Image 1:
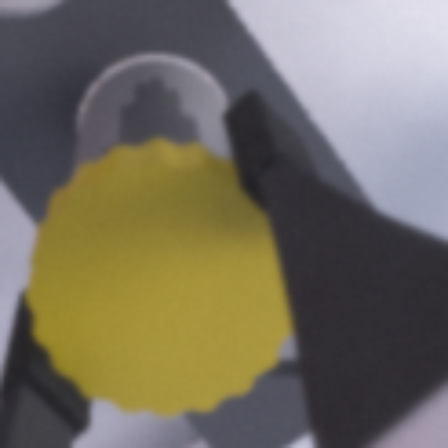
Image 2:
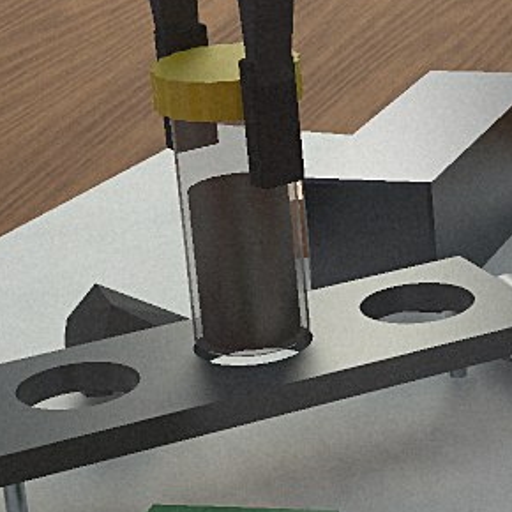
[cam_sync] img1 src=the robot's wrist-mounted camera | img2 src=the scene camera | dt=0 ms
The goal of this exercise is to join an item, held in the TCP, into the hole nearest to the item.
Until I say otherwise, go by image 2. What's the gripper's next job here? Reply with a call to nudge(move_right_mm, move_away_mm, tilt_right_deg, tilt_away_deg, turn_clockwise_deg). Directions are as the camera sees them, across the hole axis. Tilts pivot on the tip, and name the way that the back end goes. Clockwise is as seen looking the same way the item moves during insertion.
nudge(0.0, 0.0, 0, 0, 0)
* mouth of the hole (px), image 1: (155,130)
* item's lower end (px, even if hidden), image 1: (155,132)
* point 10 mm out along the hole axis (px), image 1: (156,146)
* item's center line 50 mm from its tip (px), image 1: (160,232)
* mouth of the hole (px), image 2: (253,342)
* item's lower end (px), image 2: (252,337)
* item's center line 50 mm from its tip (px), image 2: (233,144)
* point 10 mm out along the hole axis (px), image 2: (249,304)
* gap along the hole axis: 1.4 mm
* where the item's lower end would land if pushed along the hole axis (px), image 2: (253,342)
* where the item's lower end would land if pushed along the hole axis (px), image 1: (155,130)
